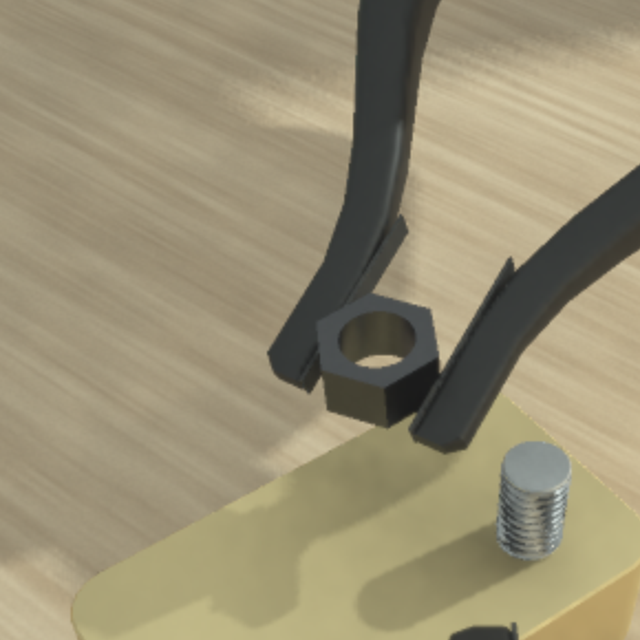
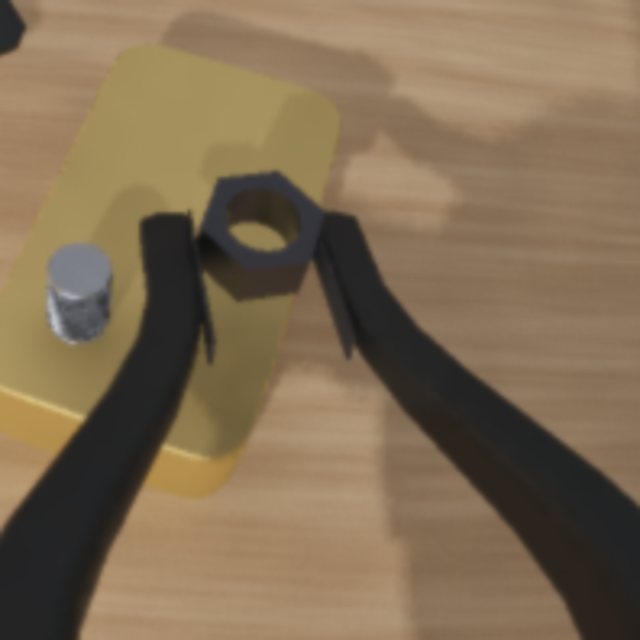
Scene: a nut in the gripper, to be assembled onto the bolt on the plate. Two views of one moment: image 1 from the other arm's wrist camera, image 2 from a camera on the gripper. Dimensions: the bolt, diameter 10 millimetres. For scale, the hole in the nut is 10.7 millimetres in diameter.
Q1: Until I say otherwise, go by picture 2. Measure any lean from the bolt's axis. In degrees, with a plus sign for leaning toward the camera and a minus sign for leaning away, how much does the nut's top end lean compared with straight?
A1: -3°
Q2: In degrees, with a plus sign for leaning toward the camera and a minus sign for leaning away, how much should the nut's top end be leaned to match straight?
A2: +3°
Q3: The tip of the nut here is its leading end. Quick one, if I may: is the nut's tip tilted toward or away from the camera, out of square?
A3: Toward
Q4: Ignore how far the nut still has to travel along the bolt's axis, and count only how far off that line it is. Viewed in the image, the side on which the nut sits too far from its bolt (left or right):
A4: Right
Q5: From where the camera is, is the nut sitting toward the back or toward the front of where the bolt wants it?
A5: back
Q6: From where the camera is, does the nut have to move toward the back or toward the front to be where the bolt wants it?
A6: front
